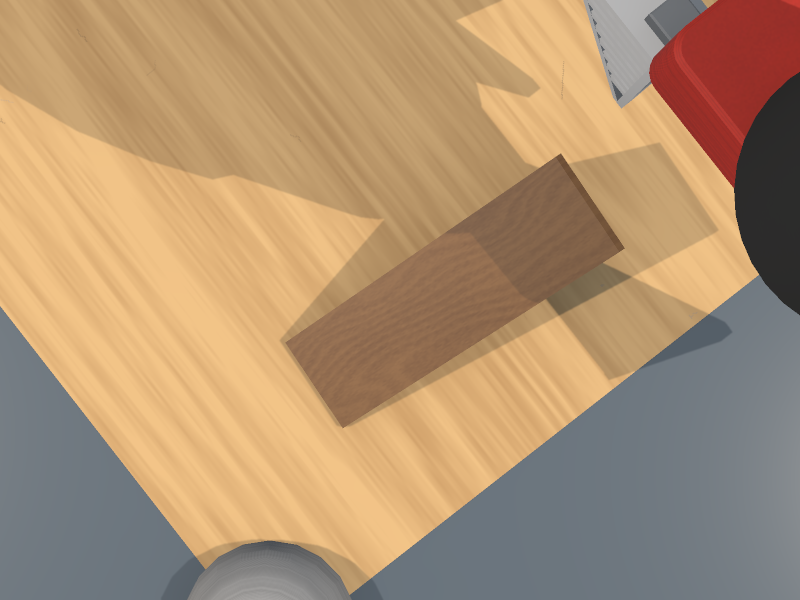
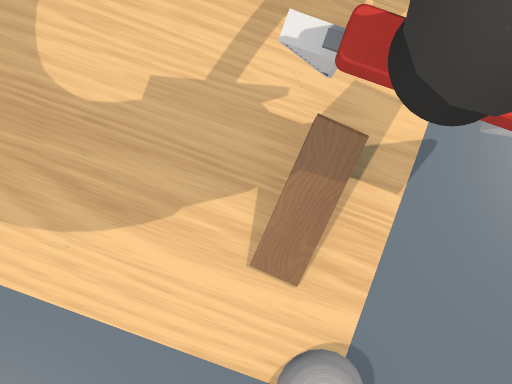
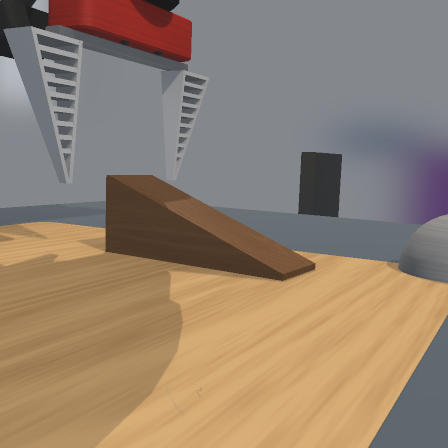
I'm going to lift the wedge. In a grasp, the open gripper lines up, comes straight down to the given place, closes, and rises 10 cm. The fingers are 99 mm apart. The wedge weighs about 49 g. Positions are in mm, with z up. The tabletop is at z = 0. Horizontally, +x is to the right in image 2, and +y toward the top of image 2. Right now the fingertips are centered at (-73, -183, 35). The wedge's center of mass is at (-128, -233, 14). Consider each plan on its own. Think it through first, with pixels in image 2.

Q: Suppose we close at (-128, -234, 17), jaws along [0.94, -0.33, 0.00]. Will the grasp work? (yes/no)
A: Open fingertips: (245, 157) and (389, 208)
Their height above the table: 17 mm
Way in: clear.
The fingers overlap it by 12 mm from their tips.
Width at the pads: 35 mm
Once gripped, the pads press on it about 5° from head-on.
Weight: about 49 g
Center of mass: (315, 182), 2 mm horizontally from the middle of where it's gripped
The pads can hold that.
Answer: yes

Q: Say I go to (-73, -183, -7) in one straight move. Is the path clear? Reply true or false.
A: Path of the gripper's tip: (406, 100) to (394, 111)
Height above the table: 35 mm to -7 mm
After 36 mm, a finger hits the table at (470, 131).
Answer: false

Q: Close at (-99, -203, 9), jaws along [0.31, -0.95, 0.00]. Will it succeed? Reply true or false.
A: Open fingertips: (335, 67) and (383, 208)
Their height above the table: 9 mm
Way in: clear.
The fingers overlap it by 31 mm from their tips.
They meet a corner or a slope.
That's too steep for friction to hold.
Answer: false

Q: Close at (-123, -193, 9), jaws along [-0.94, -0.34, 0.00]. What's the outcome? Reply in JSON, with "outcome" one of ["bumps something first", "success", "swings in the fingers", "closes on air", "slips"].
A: Open fingertips: (252, 146) and (392, 96)
Their height above the table: 9 mm
Way in: clear.
The fingers overlap it by 32 mm from their tips.
They meet a corner or a slope.
That's too steep for friction to hold.
Answer: {"outcome": "slips"}

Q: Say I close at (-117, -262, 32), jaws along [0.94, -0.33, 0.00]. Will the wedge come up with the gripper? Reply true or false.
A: Open fingertips: (261, 200) and (410, 252)
Their height above the table: 32 mm
Way in: clear.
Between the pads: nothing. They close 11 mm short of it.
Answer: false

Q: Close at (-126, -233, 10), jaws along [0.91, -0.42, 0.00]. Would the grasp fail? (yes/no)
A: Open fingertips: (250, 151) and (387, 213)
Their height above the table: 10 mm
Way in: clear.
The fingers overlap it by 20 mm from their tips.
Width at the pads: 34 mm
Once gripped, the pads press on it head-on.
Weight: about 49 g
Center of mass: (315, 182), 1 mm horizontally from the middle of where it's gripped
The pads can hold that.
Answer: no

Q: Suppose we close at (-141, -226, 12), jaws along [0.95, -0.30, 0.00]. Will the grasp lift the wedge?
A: Open fingertips: (225, 149) and (368, 194)
Their height above the table: 12 mm
Way in: clear.
The fingers overlap it by 19 mm from their tips.
Width at the pads: 34 mm
Once gripped, the pads press on it head-on.
Weight: about 49 g
Center of mass: (315, 182), 3 mm horizontally from the middle of where it's gripped
The pads can hold that.
Answer: Yes

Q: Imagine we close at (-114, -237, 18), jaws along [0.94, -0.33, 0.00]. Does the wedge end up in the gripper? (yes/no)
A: Open fingertips: (266, 162) and (410, 213)
Their height above the table: 18 mm
Way in: clear.
The fingers overlap it by 11 mm from their tips.
Width at the pads: 34 mm
Once gripped, the pads press on it head-on.
Weight: about 49 g
Center of mass: (315, 182), 2 mm horizontally from the middle of where it's gripped
The pads can hold that.
Answer: yes
